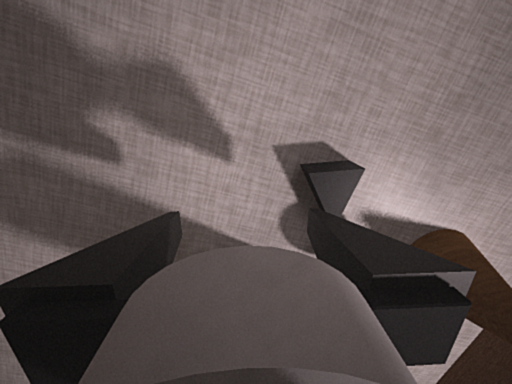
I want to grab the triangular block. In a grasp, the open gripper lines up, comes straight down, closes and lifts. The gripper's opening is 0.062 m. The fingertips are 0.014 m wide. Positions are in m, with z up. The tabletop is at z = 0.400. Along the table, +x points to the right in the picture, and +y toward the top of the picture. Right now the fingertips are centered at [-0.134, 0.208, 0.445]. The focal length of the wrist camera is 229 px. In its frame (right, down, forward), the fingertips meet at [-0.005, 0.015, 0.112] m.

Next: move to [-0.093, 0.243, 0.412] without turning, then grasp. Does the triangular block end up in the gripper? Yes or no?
No

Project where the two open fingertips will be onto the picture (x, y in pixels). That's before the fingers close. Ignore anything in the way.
[261, 139] and [367, 139]

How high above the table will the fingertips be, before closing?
0.012 m

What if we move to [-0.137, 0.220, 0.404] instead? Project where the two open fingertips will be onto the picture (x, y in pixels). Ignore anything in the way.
[190, 174] and [287, 173]

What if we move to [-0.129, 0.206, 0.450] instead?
[190, 232] and [321, 229]

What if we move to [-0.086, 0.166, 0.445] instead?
[276, 288] and [384, 284]

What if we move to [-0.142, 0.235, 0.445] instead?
[155, 169] and [295, 167]

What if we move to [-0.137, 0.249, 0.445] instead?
[162, 136] and [308, 135]

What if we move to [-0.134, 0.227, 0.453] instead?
[171, 193] and [315, 190]

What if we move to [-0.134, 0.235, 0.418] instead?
[187, 157] and [298, 155]
